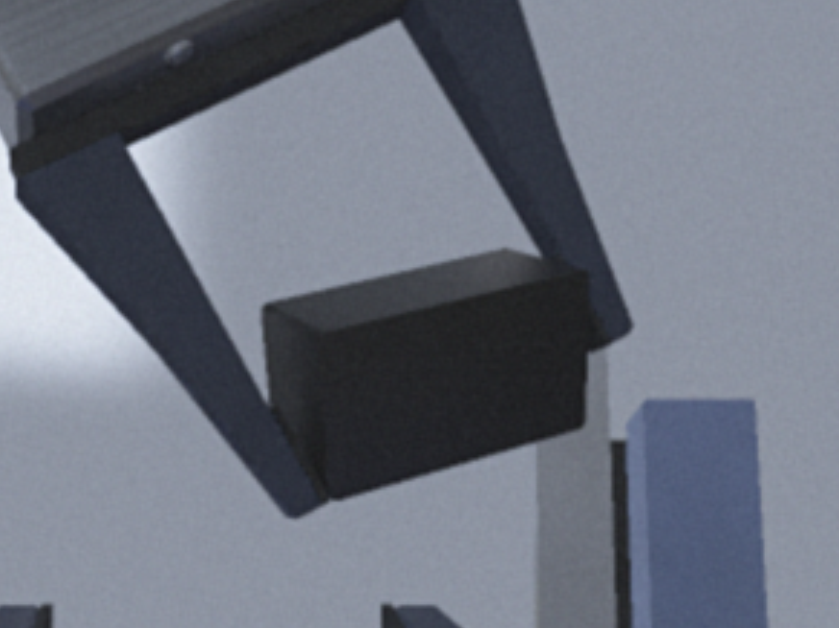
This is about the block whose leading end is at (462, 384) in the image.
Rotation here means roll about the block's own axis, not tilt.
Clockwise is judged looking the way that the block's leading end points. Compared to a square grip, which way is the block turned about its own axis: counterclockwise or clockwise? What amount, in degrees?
Counterclockwise, 14.9°
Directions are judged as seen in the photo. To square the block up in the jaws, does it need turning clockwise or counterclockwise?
Counterclockwise
